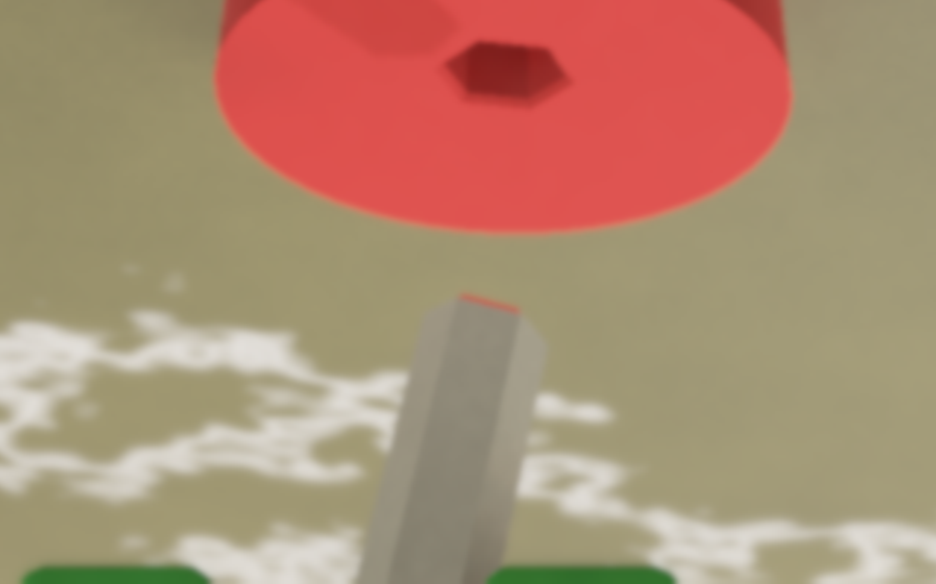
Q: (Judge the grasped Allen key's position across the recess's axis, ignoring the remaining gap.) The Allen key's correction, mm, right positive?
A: 0.8 mm
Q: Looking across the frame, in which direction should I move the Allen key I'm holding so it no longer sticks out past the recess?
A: To the right.
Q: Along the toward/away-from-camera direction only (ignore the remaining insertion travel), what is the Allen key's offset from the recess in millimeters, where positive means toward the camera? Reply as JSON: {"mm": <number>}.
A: {"mm": -4.4}
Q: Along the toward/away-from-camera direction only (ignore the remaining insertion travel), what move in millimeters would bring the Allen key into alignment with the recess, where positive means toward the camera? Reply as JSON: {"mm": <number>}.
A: {"mm": 4.4}
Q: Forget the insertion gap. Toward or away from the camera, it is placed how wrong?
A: Too far away from the camera
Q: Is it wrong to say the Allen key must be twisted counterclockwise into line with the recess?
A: Yes
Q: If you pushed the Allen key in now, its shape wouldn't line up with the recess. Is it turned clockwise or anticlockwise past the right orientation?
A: It's turned anticlockwise past it.
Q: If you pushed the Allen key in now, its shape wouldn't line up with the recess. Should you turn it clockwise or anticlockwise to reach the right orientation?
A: Turn it clockwise.
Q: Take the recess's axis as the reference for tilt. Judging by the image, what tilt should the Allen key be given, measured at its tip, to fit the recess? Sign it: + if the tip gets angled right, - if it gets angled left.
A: -12°
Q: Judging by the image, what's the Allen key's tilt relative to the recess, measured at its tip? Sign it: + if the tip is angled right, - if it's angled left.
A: 12°
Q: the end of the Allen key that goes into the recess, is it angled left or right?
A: right
